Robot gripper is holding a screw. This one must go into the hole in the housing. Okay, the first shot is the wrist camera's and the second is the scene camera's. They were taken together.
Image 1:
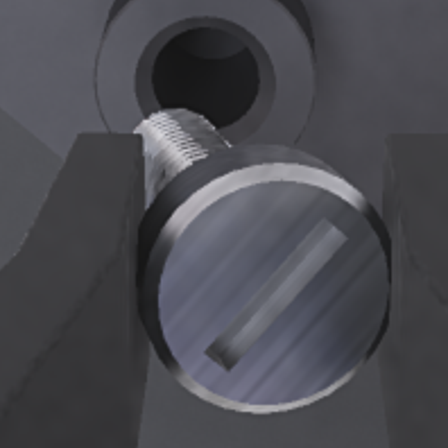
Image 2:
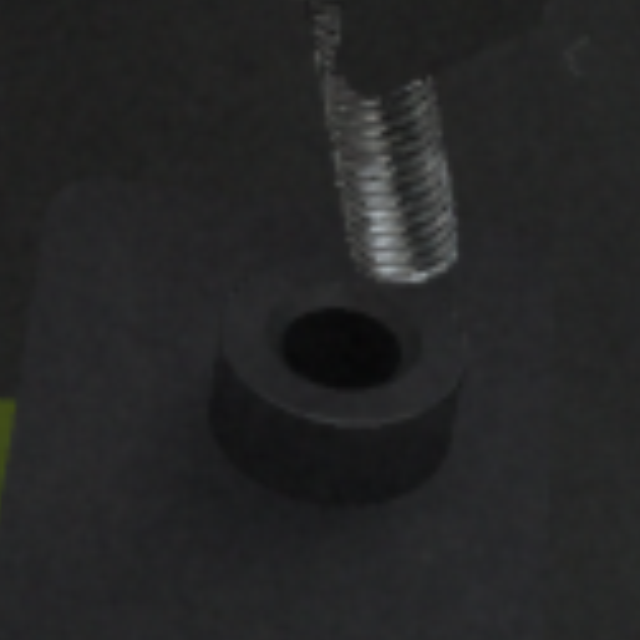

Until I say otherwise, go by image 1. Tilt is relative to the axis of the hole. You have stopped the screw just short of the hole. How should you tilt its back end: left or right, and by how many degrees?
Left, 11.9°
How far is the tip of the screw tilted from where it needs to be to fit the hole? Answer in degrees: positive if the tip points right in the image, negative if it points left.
-11.9°
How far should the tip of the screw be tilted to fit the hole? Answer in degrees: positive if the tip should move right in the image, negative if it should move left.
+11.9°
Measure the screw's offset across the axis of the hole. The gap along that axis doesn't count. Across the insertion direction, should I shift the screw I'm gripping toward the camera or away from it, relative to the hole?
I should shift it toward the camera.
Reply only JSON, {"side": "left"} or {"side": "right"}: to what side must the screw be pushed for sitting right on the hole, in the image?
{"side": "right"}
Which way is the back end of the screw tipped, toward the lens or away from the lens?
Toward the lens
